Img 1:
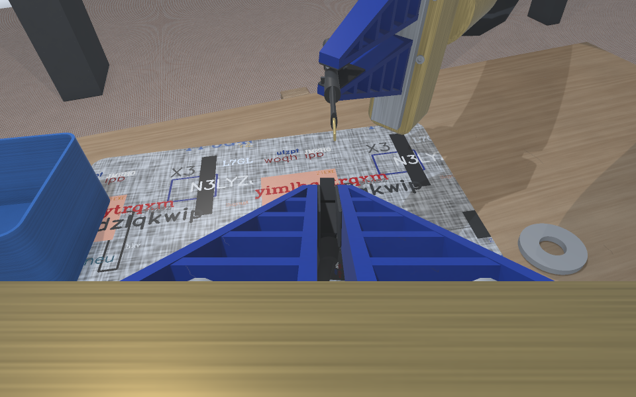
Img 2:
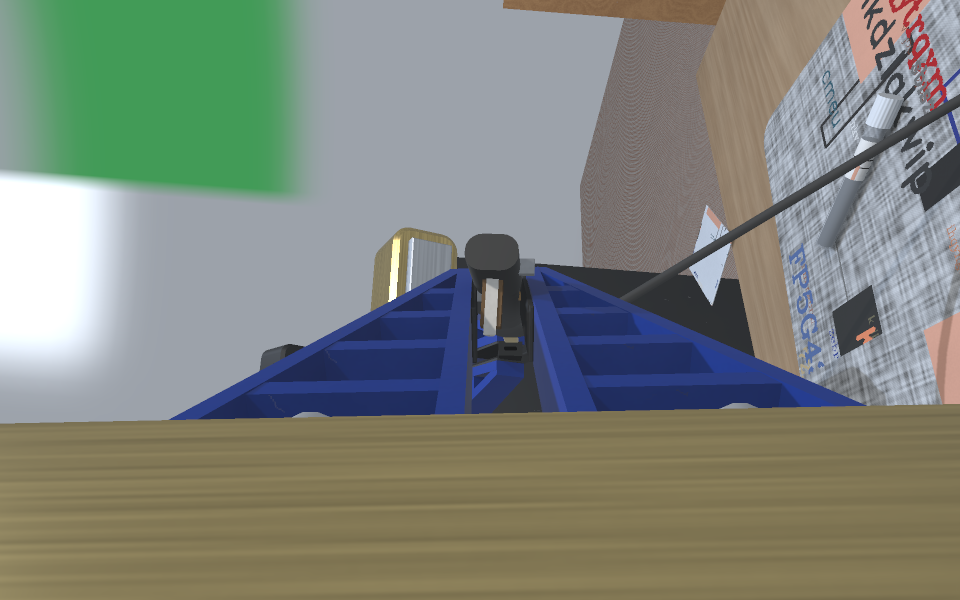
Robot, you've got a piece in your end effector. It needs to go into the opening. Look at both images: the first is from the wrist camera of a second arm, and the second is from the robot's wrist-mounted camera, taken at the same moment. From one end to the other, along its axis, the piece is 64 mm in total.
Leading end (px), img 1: [334, 137]
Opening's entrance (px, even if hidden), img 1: [327, 186]
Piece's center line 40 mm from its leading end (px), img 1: [331, 75]
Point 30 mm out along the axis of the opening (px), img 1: [325, 131]
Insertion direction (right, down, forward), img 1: [0.00, 0.71, -0.71]
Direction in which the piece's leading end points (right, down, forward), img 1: [0.01, 0.77, -0.64]
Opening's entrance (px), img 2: [510, 348]
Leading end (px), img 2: [511, 340]
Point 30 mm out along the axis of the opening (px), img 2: [514, 324]
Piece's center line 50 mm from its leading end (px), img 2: [497, 279]
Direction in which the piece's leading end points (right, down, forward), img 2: [0.10, 0.30, 0.95]
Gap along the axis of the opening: 25.5 mm
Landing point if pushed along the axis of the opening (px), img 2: [508, 358]
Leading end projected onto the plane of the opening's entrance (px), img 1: [337, 184]
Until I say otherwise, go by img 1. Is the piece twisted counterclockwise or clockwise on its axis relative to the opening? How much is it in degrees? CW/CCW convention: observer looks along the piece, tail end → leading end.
Clockwise, 2°
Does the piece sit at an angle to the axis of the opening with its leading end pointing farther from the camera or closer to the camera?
Farther
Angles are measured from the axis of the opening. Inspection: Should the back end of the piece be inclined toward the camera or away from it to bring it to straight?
The back end should be inclined 5° away from the camera.
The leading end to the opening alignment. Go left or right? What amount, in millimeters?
Left, 3.3 mm
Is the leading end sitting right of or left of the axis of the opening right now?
Right
